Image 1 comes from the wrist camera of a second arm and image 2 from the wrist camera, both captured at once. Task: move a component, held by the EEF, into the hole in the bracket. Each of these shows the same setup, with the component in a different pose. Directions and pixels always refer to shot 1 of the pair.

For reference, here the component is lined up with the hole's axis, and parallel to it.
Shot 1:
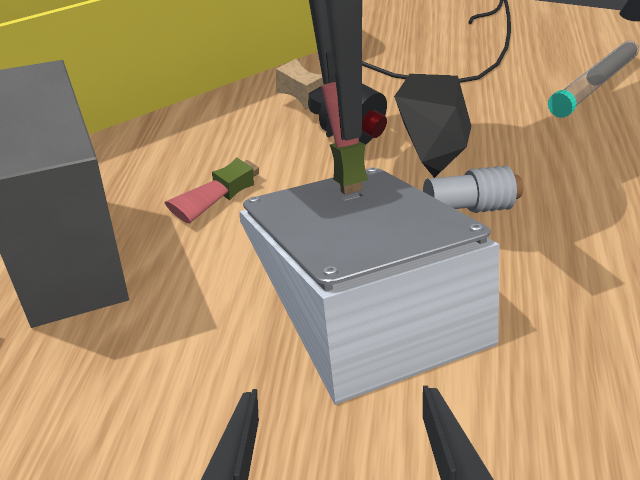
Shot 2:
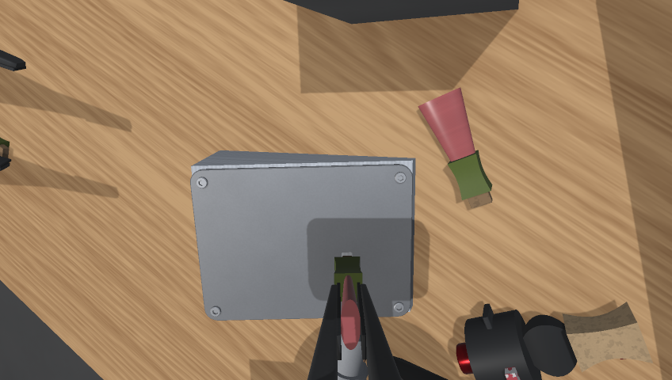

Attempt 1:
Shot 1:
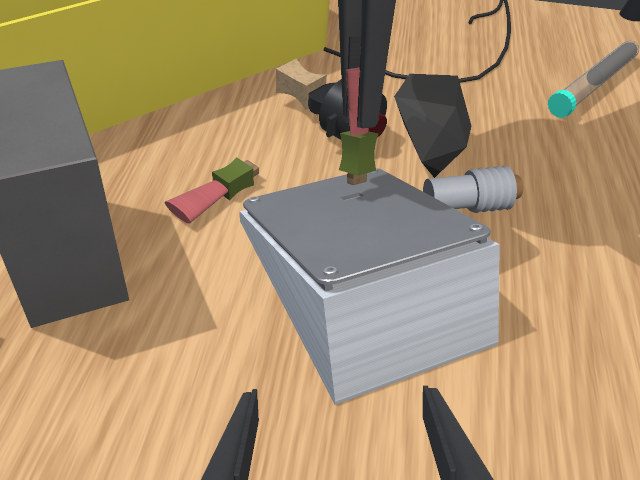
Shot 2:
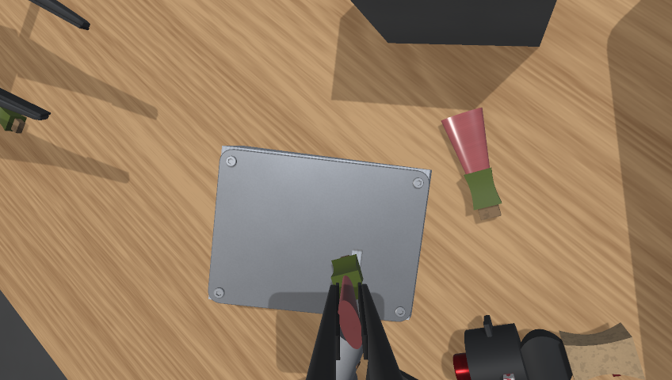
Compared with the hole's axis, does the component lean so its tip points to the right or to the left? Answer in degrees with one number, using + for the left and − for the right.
7
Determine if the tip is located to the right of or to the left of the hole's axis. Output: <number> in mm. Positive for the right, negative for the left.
2.6
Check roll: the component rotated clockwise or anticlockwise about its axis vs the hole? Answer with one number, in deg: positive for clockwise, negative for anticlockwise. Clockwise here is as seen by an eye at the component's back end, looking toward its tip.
-22
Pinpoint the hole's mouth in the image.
(352, 196)
